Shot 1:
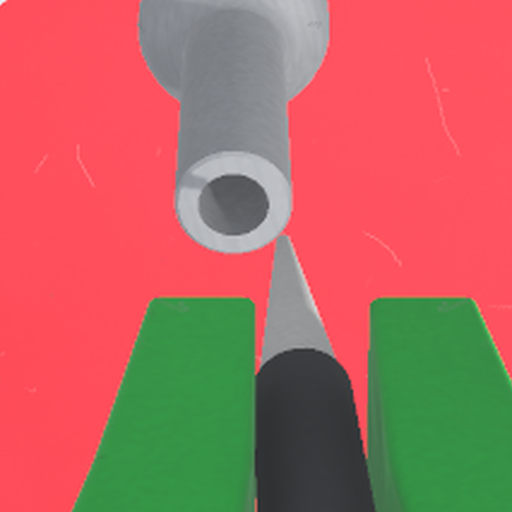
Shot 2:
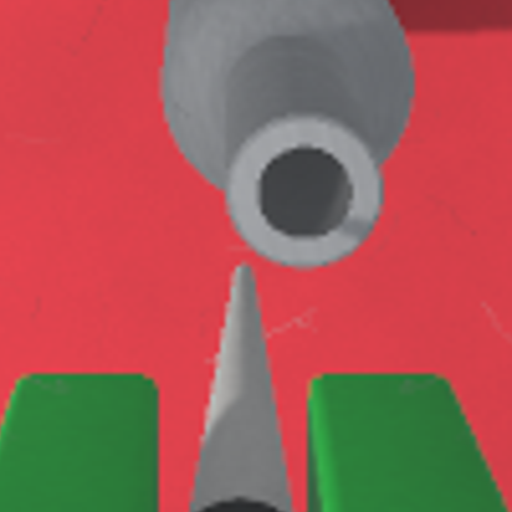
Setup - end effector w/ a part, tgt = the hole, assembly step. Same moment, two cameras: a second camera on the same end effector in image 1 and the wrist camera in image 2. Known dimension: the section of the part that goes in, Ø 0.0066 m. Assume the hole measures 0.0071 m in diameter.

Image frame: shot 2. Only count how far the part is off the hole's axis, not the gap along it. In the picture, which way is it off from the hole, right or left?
left
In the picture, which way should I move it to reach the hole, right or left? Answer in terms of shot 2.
right
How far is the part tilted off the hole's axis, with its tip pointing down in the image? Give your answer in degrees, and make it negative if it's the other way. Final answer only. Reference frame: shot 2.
-11.8
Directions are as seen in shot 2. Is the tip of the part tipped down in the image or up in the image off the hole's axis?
Up
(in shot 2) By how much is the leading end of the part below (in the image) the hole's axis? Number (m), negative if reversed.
0.003
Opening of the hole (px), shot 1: (233, 205)
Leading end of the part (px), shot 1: (283, 240)
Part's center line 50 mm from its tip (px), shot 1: (312, 483)
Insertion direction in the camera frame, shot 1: [-0.02, -0.48, 0.88]
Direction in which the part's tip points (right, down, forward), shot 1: [-0.03, -0.29, 0.96]
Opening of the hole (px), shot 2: (305, 193)
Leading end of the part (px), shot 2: (244, 272)
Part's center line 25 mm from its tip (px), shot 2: (241, 459)
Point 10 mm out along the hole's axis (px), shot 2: (310, 225)
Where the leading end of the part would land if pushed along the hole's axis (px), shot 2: (242, 230)
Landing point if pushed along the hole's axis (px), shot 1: (280, 179)
